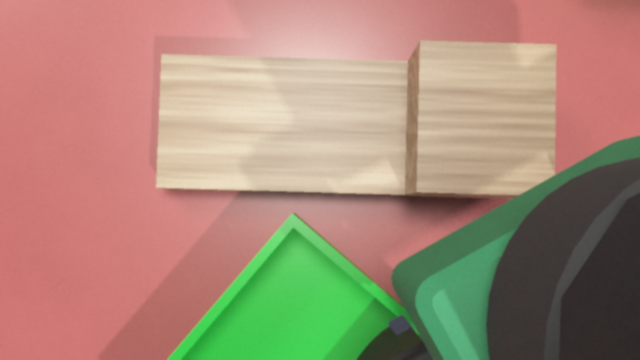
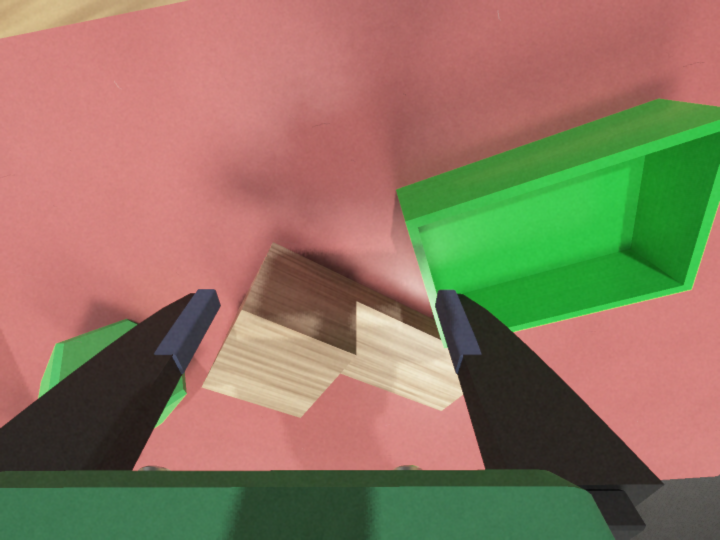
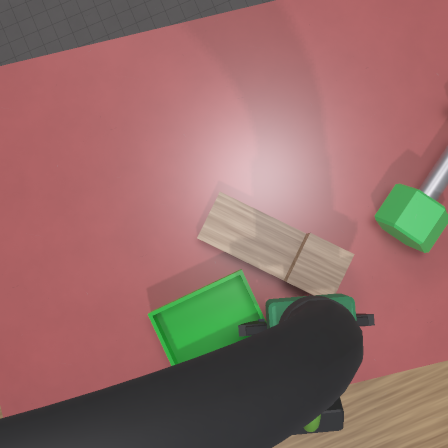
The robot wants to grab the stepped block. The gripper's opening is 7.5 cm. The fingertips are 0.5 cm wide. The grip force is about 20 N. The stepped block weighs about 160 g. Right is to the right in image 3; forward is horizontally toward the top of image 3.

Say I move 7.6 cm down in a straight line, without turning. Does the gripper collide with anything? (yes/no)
yes
